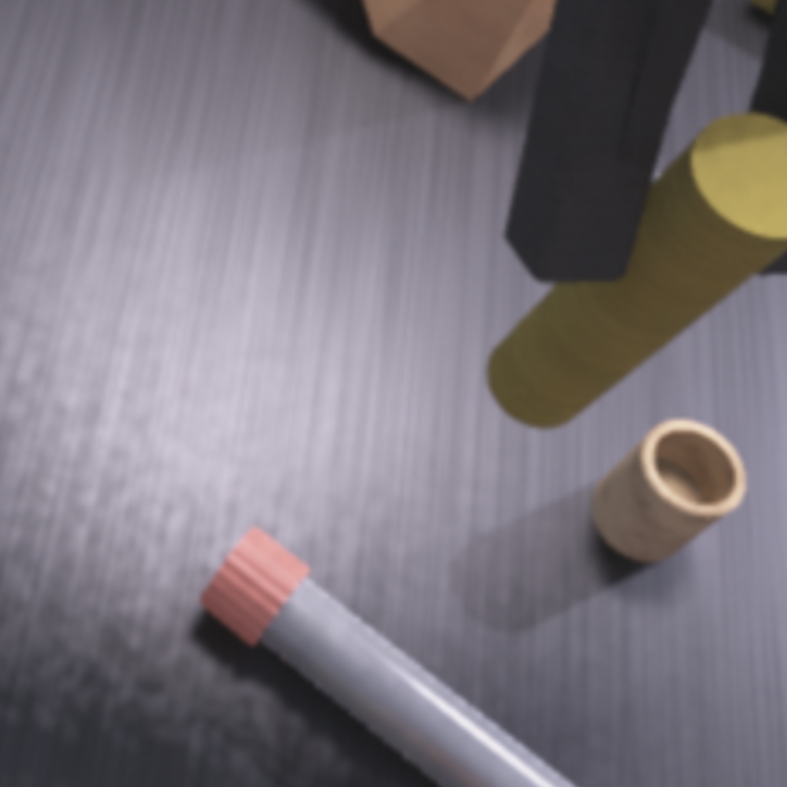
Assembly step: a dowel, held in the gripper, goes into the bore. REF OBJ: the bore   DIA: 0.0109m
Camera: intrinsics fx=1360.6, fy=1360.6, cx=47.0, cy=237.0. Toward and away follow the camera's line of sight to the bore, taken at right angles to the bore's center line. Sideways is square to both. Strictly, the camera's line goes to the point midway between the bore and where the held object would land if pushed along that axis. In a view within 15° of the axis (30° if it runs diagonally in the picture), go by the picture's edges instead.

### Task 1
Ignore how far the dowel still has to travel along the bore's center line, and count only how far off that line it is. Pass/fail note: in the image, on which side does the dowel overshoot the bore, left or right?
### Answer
Left

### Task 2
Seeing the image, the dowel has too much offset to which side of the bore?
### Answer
The left

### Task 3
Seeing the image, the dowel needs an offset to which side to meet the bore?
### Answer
The right

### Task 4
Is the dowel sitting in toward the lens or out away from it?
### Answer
in

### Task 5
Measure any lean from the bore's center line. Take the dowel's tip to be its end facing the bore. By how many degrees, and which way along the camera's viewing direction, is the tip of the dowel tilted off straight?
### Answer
4.7° away from the camera

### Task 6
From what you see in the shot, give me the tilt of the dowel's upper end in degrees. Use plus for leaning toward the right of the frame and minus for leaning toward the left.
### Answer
5.0°

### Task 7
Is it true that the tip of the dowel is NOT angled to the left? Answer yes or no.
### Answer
no
